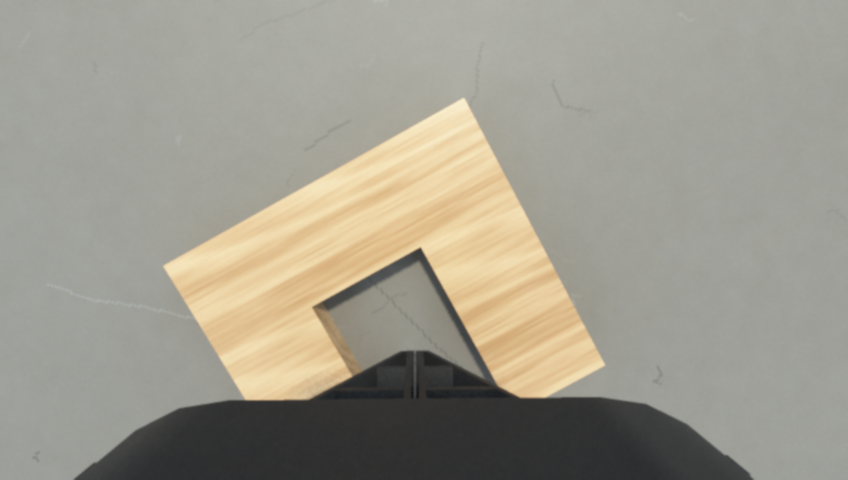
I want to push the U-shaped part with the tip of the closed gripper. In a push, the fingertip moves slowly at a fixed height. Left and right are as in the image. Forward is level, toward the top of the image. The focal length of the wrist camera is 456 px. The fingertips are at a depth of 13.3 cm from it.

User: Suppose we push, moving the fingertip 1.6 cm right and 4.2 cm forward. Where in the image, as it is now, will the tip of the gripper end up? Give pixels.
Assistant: (469, 224)

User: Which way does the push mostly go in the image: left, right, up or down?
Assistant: up

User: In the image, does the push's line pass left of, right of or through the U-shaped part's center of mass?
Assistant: Right of it

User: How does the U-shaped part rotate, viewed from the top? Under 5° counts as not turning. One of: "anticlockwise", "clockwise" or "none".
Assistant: anticlockwise
